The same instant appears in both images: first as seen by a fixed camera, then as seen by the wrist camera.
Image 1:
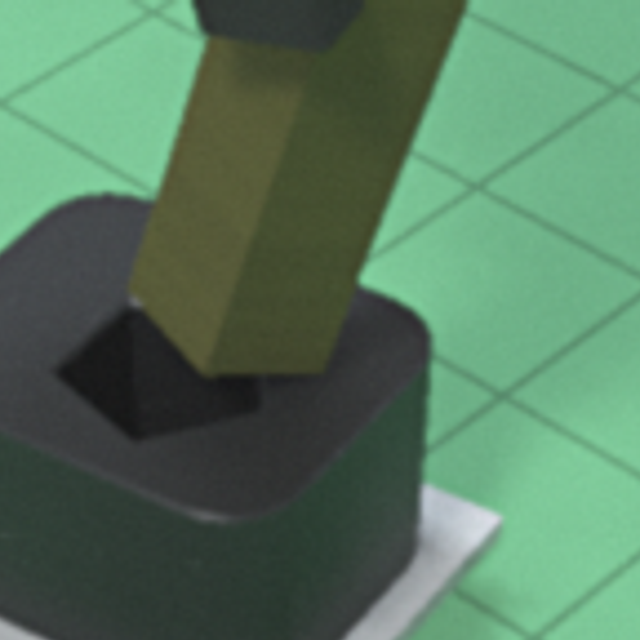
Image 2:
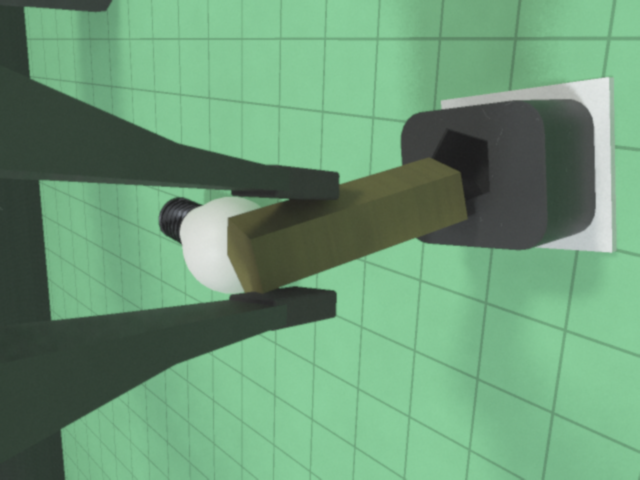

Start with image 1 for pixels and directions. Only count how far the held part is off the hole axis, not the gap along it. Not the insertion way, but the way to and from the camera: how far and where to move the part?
4.4 mm closer to the camera
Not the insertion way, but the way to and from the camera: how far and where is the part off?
4.4 mm too far from the camera
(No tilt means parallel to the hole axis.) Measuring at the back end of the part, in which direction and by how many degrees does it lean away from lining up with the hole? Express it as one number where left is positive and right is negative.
-16°
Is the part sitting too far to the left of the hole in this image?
No
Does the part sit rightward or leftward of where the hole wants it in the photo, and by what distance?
Rightward, 7.8 mm
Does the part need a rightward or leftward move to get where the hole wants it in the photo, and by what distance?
Leftward, 7.8 mm
